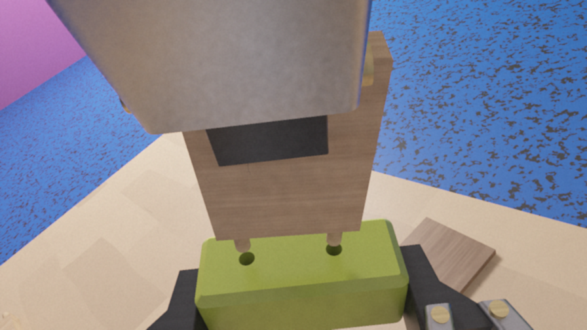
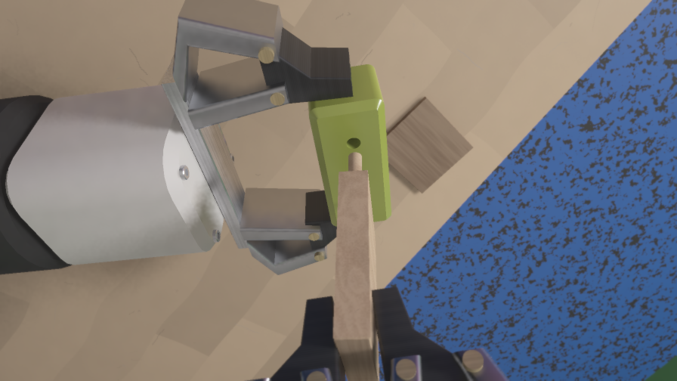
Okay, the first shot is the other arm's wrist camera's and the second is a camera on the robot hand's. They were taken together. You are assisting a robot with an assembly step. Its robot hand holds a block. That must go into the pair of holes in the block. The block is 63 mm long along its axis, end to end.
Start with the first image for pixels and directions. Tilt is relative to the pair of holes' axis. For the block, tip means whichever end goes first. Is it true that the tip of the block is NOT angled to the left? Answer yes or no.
no
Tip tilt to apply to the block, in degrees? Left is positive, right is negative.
-3.5°
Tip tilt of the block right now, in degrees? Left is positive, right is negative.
+3.5°
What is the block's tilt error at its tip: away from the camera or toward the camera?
The tip is off by 7.4° away from the camera.
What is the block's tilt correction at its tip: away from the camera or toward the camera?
The tip needs 7.4° toward the camera.
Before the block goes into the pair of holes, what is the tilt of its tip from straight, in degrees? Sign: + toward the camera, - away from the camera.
-7.4°
